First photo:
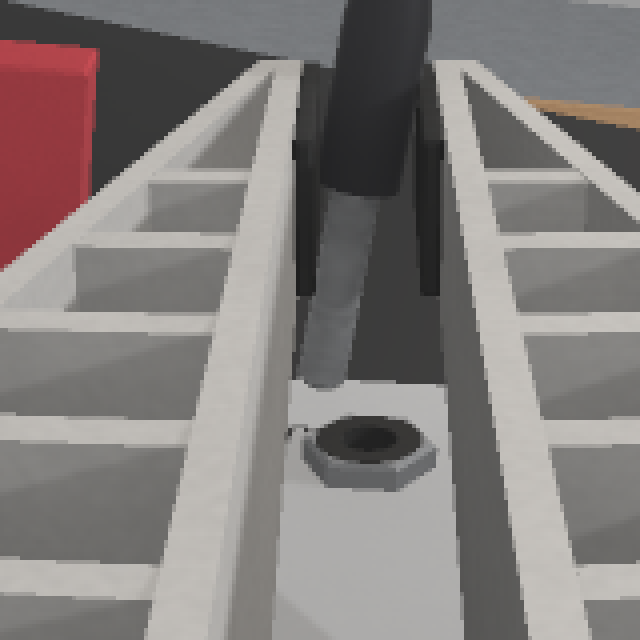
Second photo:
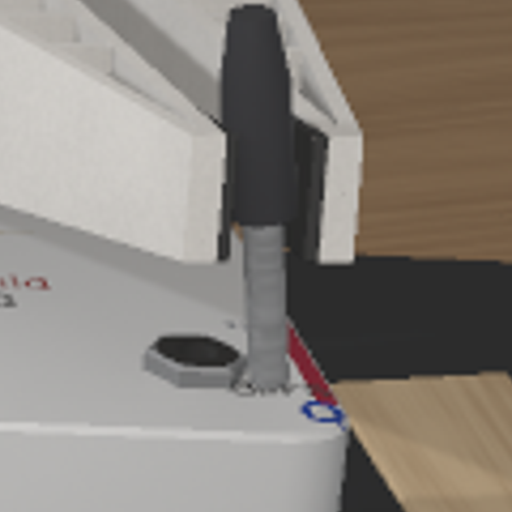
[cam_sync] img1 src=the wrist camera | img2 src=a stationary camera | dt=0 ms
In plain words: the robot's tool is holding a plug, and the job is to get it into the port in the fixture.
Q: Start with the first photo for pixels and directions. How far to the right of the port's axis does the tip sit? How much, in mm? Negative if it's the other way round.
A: -4.0

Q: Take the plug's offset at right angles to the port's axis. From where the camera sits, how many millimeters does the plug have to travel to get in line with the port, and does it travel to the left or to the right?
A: 4.0 mm, to the right

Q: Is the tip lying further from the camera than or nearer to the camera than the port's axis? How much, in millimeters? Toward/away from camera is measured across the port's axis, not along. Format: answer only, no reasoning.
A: 9.9 mm further

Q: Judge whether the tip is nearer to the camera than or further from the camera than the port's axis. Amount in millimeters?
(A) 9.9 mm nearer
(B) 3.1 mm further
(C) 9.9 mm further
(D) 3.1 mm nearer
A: C

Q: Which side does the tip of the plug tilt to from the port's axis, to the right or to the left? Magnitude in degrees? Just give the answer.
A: 10 degrees left

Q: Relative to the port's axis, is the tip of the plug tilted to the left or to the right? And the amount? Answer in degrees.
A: 10 degrees left
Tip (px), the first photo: (320, 382)
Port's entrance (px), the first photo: (369, 439)
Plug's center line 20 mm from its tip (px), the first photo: (361, 159)
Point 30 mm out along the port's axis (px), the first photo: (371, 64)
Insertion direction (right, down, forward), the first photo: [0.00, 0.99, 0.17]
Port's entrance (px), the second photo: (196, 350)
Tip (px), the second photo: (269, 385)
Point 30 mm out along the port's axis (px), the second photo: (232, 63)
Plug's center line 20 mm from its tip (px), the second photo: (260, 194)
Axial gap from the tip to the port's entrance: 0.4 mm
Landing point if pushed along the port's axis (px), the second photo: (269, 389)
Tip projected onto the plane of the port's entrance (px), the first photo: (320, 386)
